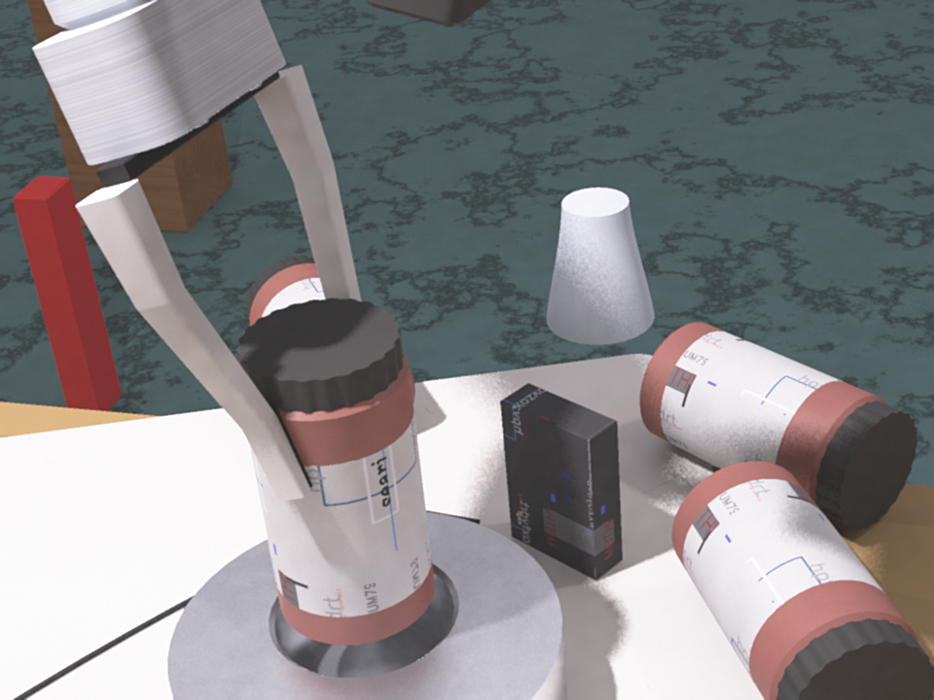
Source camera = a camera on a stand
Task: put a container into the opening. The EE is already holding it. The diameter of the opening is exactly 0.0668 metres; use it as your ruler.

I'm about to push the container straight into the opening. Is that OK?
Yes. It's lined up and straight, so slide it straight in.
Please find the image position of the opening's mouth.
[363, 610]
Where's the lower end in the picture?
[358, 596]
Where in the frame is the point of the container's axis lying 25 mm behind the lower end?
[350, 542]
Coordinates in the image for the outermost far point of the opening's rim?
[355, 555]
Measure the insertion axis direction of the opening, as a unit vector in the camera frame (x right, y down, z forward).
[0.08, 0.86, 0.51]
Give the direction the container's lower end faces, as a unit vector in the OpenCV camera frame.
[0.08, 0.86, 0.51]
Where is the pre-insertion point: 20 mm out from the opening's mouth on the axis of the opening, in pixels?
[357, 568]
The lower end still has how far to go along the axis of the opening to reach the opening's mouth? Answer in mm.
6.8 mm
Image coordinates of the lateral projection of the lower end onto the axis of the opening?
[361, 596]
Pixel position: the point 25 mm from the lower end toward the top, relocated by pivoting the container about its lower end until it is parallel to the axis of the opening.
[349, 542]
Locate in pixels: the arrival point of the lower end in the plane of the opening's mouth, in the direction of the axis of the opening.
[360, 610]
